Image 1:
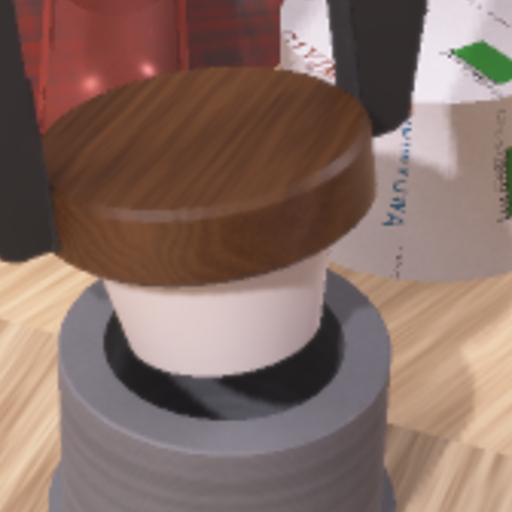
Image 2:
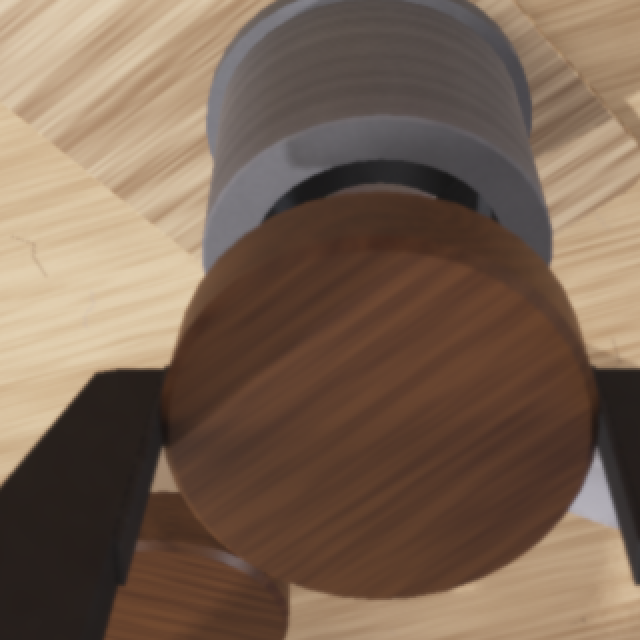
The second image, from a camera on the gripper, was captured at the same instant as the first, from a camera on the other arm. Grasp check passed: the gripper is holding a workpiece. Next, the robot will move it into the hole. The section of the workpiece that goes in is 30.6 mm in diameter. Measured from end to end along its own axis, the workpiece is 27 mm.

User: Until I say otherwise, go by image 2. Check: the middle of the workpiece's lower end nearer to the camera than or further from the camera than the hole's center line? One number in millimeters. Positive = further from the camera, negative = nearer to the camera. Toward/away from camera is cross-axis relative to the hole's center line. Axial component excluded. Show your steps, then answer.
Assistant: Image 2: leading end at [379, 275], hole at [378, 261]
Image 1: leading end at [224, 324], hole at [224, 340]
Let g be the gap along the axis, d the offset away from image 2's camera, and s the offset to the right in image 2
s ≈ 0.0 mm
In image 2 it looks 1.7 mm out along the axis: 0.69 g + 0.73 d = 1.7
In image 1 it looks 2.1 mm out along the axis: 0.78 g - 0.53 d + 0.34 s = 2.1
Solving: g = 2.6 mm, d = -0.1 mm
Final answer: -0.1
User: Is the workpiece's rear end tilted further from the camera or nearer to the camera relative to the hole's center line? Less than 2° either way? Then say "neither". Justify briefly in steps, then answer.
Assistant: Leading end at [379, 275]
20 mm back along its center line: [379, 385]
If it were straight, that would be at [388, 413]
The difference has a component of 25.6 px nearer to the camera
At about 6.65 px/mm, that's 25.6 / 6.65 = 3.8 mm
Its rear end leans asin(3.8 / 20) = 11° that way, so its leading end points further from the camera
Final answer: nearer
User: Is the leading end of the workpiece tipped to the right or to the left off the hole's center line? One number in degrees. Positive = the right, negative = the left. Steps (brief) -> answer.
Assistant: Leading end at [379, 275]
20 mm back along its center line: [379, 385]
If it were straight, that would be at [388, 413]
The difference has a component of 7.0 px to the left
At about 9.64 px/mm, that's 7.0 / 9.64 = 0.7 mm
Its rear end leans asin(0.7 / 20) = 2° that way, so its leading end points to the right
Final answer: 2
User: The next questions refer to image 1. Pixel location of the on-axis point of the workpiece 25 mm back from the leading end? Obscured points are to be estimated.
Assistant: [199, 150]
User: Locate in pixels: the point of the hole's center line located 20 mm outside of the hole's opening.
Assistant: [226, 214]
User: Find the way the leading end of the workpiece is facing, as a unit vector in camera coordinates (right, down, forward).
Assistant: [0.14, 0.91, 0.38]
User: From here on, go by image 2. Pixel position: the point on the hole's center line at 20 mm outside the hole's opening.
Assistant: [387, 393]
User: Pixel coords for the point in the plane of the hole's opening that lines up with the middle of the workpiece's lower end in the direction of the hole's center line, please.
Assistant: [379, 260]
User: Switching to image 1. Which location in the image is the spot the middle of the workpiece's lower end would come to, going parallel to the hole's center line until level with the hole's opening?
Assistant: [223, 340]
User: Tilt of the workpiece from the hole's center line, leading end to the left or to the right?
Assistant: right
